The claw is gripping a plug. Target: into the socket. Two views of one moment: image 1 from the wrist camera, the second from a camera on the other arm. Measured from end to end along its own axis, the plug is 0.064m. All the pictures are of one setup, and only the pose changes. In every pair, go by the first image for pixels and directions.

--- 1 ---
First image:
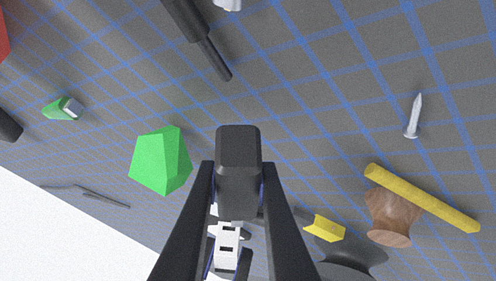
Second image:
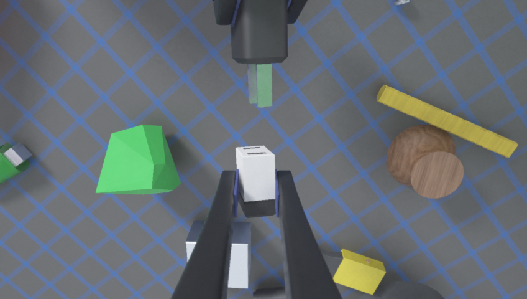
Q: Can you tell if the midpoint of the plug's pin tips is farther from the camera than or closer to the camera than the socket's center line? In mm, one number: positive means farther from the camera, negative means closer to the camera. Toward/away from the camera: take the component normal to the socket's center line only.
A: 4.8
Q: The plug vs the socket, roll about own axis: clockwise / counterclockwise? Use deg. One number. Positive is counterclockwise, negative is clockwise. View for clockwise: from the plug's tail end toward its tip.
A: 6
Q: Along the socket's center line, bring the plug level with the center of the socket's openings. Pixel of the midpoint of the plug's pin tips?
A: (236, 230)
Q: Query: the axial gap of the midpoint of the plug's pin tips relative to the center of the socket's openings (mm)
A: 18.8 mm

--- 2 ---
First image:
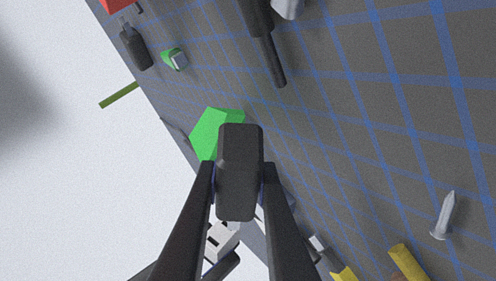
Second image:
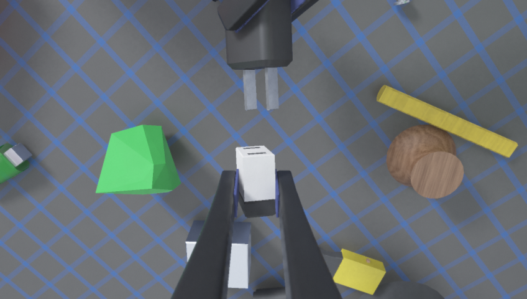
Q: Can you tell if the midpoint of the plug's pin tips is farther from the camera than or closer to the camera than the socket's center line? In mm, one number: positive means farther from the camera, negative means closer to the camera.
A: 1.0
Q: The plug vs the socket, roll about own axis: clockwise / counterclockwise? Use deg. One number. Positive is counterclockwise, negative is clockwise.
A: 38
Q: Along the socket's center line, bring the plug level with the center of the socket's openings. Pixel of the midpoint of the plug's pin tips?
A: (232, 231)
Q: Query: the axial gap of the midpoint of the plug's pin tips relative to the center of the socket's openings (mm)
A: 16.7 mm

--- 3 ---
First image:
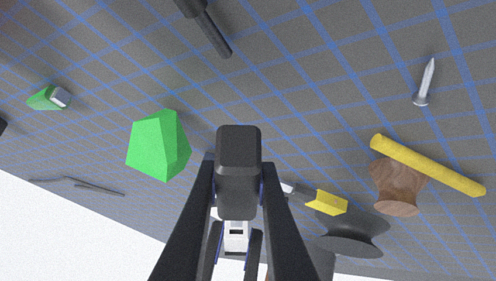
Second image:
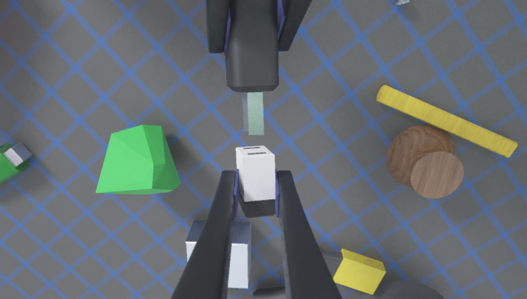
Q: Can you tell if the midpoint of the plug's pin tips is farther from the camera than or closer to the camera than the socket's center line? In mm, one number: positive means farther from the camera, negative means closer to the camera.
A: 0.0
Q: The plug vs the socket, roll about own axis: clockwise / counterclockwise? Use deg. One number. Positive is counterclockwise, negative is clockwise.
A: 0
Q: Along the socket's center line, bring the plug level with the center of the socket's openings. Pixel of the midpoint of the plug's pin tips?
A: (236, 221)
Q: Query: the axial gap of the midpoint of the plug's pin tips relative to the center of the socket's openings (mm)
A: 7.5 mm

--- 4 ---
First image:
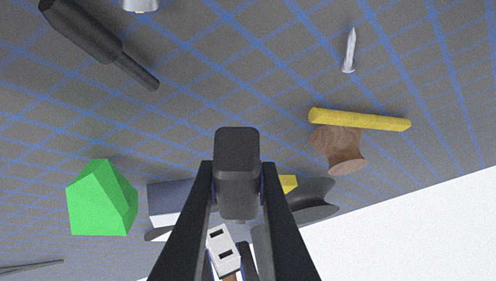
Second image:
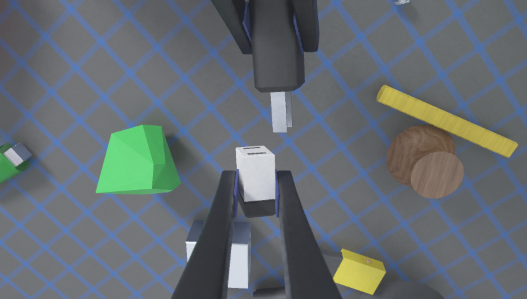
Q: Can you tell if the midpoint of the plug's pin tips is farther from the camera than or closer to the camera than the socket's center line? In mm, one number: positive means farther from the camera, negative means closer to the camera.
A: 14.8
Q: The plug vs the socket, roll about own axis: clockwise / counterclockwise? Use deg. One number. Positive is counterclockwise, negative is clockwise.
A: -26
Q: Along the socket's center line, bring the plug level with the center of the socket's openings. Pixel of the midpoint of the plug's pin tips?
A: (239, 217)
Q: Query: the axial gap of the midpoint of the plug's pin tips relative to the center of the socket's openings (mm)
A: 6.8 mm

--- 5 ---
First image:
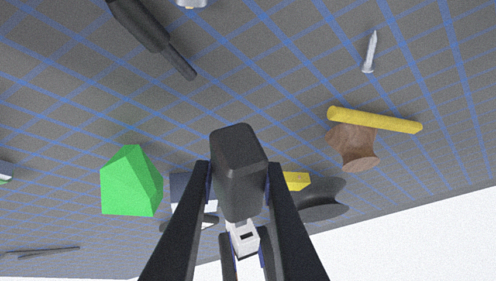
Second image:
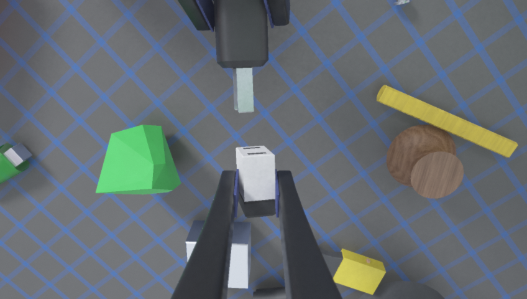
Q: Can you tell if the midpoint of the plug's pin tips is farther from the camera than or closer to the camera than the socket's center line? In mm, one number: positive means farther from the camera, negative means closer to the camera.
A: -1.4
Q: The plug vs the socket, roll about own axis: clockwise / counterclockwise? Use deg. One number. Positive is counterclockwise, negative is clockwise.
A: -1
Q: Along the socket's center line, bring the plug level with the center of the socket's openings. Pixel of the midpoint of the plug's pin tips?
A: (236, 228)
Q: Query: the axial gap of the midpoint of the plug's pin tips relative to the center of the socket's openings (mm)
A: 17.1 mm
